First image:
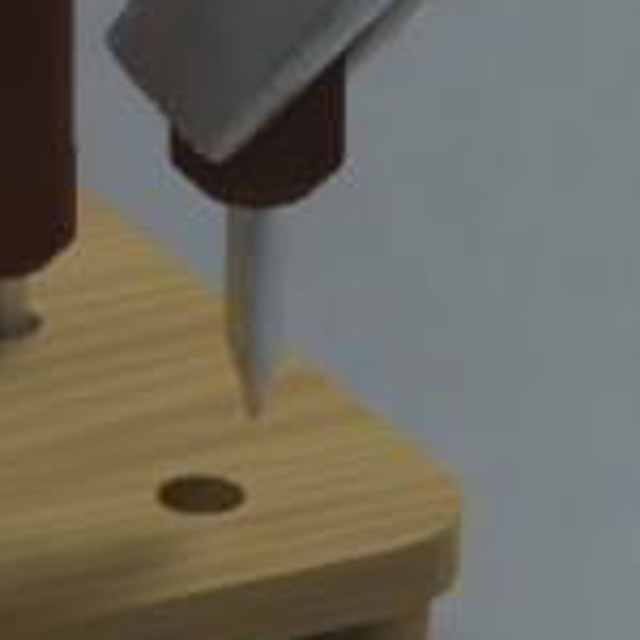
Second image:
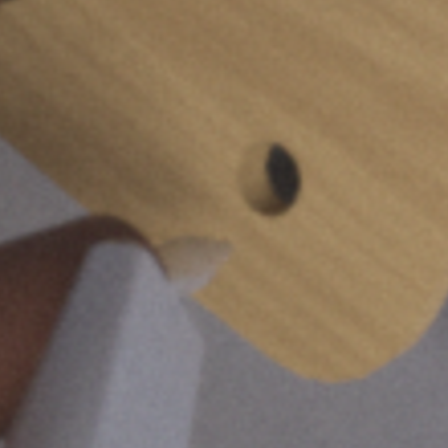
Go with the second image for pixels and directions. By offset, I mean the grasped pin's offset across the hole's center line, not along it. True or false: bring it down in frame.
False

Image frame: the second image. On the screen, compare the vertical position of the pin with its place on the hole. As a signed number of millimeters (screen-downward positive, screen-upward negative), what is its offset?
+3.7 mm

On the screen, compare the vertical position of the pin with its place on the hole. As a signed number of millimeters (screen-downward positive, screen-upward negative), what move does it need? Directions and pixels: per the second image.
-3.7 mm

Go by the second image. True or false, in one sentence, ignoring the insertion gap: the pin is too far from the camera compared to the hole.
True, it is too far from the camera.
